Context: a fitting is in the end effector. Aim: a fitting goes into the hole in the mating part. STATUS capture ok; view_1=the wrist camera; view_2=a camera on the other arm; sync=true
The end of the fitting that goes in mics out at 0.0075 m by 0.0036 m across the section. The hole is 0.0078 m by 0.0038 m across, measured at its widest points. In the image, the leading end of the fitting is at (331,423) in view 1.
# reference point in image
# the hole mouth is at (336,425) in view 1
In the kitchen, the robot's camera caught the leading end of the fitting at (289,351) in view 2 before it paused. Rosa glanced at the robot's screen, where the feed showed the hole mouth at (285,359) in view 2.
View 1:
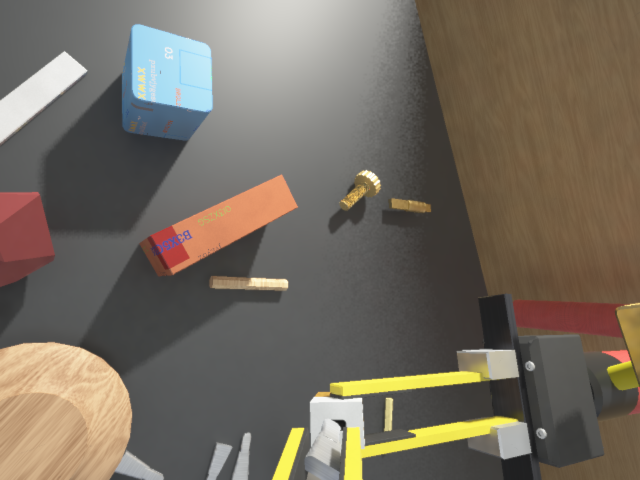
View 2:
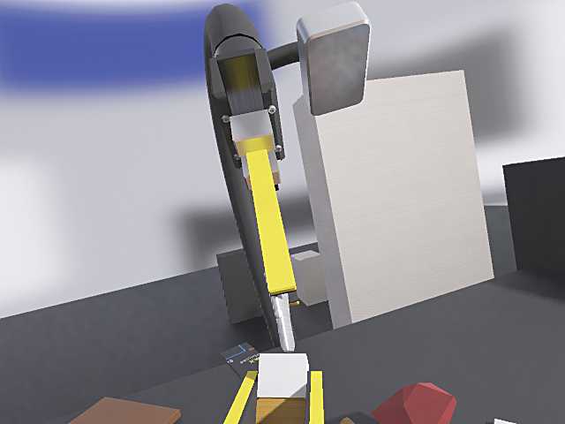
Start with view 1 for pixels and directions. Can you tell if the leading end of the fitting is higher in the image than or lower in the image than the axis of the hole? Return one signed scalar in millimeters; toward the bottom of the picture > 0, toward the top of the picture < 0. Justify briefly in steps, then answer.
Tip at (331,423), hole at (336,425)
Gap along the axis ≈ 3.4 mm
Pushed straight in, it lands at (332,421)
Its miss has a component of 3.4 px toward the top of the picture
Scale that way ≈ 2.58 px/mm
Offset = 3.4 / 2.58 = 1.3 mm
Answer: -1.3
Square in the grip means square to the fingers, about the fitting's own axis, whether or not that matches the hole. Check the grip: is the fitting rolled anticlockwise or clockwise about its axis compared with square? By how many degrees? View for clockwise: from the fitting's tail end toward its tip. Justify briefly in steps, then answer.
Across its tip, its midline runs from (326,420) to (337,426)
Square in the fingers, that would run from (325,423) to (337,423)
So it's rolled about 31° clockwise
Answer: clockwise, 31 degrees
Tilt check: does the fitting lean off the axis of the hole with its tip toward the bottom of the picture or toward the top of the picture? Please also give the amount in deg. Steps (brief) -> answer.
Tip at (331,423)
30 mm back along its center line: (325,462)
If it were straight, that would be at (324,443)
The difference has a component of 19.7 px toward the bottom of the picture
At about 3.31 px/mm, that's 19.7 / 3.31 = 6.0 mm
Its tail end leans asin(6.0 / 30) = 12° that way, so its tip points toward the top of the picture
Answer: up, 12 degrees
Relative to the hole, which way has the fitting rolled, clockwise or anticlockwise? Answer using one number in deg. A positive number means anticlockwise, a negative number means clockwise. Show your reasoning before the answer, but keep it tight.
Across its tip, its midline runs from (326,420) to (337,426)
Matched to the hole, that would run from (325,423) to (337,423)
So it's rolled about 31° clockwise
Answer: -31
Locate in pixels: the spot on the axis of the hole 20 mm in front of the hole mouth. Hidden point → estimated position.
(333,437)
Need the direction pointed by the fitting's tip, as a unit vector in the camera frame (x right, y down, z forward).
[0.10, 0.06, 0.99]
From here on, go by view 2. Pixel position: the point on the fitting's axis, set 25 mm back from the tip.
(279,296)
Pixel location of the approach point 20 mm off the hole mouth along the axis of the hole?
(286,311)
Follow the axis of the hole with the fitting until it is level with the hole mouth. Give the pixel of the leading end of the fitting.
(289,360)
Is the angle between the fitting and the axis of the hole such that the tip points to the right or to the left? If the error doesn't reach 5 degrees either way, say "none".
right
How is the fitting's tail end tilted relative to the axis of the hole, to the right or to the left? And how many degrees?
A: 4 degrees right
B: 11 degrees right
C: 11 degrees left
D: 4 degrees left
C
